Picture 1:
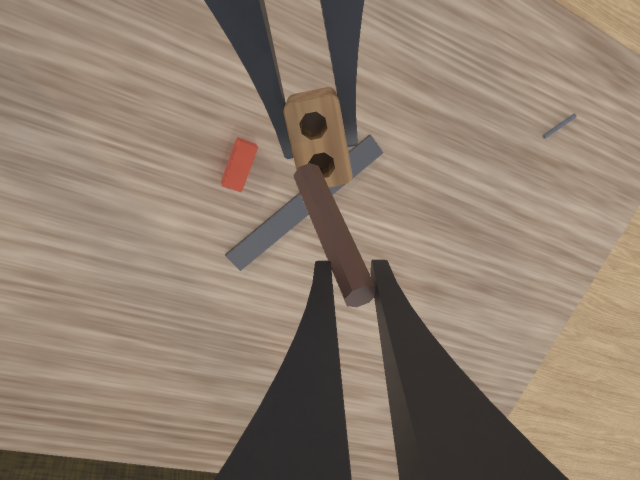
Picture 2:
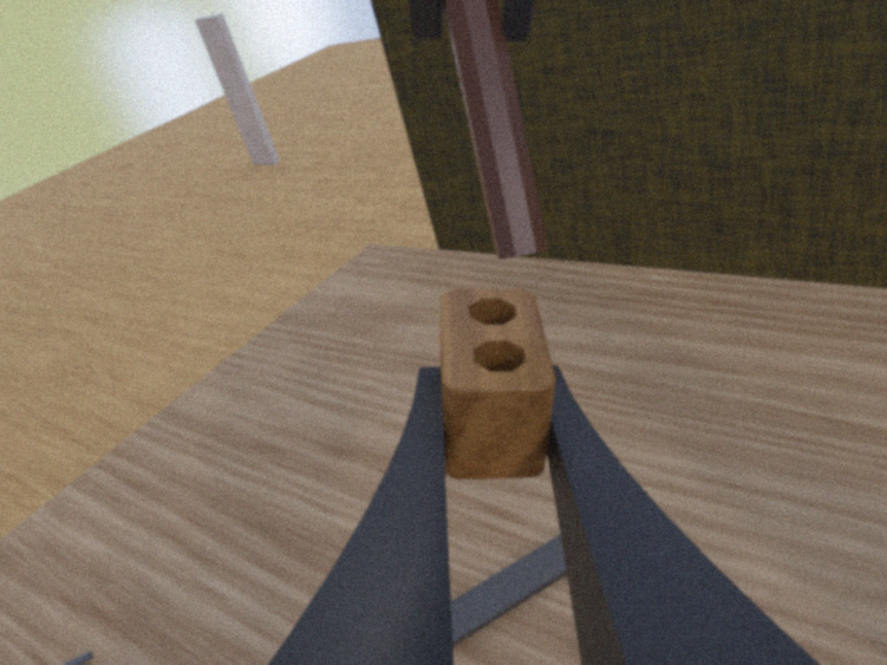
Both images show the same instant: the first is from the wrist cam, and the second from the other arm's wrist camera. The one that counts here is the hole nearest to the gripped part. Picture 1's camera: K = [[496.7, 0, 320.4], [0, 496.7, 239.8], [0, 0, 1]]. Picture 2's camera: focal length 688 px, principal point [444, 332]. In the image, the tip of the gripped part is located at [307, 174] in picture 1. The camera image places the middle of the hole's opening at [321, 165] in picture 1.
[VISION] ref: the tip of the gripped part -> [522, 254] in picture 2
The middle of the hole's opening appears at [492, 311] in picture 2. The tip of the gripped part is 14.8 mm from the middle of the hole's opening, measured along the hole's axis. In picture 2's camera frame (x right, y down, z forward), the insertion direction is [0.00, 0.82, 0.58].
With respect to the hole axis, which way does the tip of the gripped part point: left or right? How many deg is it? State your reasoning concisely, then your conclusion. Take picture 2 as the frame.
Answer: Tip at [522, 254]
30 mm back along its center line: [491, 104]
If it were straight, that would be at [533, 104]
The difference has a component of 42.7 px left
At about 5.4 px/mm, that's 42.7 / 5.4 = 7.9 mm
Its back end leans asin(7.9 / 30) = 15° that way, so its tip points right
Answer: Right, 15°
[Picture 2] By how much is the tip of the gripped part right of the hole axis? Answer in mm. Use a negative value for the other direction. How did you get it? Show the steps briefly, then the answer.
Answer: Tip at [522, 254], hole at [492, 311]
Gap along the axis ≈ 14.8 mm
Pushed straight in, it lands at [517, 315]
Its miss has a component of 25.3 px right
Scale that way ≈ 4.68 px/mm
Offset = 25.3 / 4.68 = 5.4 mm
Answer: 5.4
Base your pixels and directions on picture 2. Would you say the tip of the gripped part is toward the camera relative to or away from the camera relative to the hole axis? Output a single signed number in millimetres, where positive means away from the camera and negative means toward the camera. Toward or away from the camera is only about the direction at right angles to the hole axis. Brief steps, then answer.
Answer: Picture 2: tip at [522, 254], hole at [492, 311]
Picture 1: tip at [307, 174], hole at [321, 165]
Let g be the gap along the axis, d the offset away from picture 2's camera, and s the offset to the right in picture 2
s ≈ 5.4 mm
In picture 2 it looks 11.7 mm out along the axis: 0.83 g + 0.55 d - 0.01 s = 11.7
In picture 1 it looks 2.9 mm out along the axis: 0.26 g + 0.97 d + 0.01 s = 2.9
Solving: g = 14.9 mm, d = -1.0 mm
Answer: -1.0
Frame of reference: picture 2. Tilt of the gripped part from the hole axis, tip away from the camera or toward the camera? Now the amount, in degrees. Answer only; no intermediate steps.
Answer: Toward, 27°
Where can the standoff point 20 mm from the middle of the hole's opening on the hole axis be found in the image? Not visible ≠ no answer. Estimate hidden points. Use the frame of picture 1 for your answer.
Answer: [322, 180]
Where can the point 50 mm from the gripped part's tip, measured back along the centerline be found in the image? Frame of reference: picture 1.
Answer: [354, 281]
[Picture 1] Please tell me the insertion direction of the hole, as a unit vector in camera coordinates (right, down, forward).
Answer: [-0.01, -0.40, 0.92]
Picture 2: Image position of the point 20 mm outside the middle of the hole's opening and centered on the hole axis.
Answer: [496, 227]
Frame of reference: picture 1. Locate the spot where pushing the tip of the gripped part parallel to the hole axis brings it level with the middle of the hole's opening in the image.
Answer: [307, 164]
